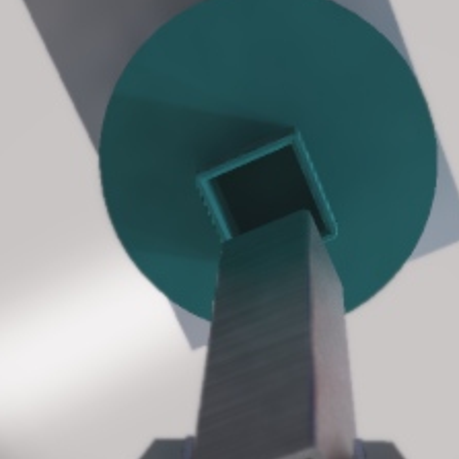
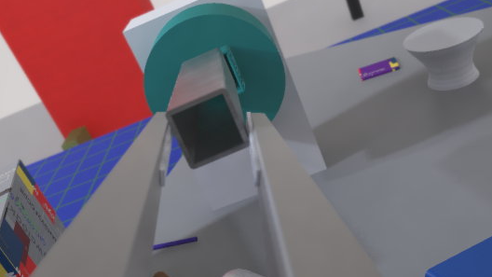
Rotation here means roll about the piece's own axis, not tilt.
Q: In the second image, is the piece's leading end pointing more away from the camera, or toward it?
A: Away
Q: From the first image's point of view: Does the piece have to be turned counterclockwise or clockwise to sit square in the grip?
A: Clockwise
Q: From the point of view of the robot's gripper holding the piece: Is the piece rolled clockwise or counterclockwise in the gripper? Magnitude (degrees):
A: 24.3 deg counterclockwise
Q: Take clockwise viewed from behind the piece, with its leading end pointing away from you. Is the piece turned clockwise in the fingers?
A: No
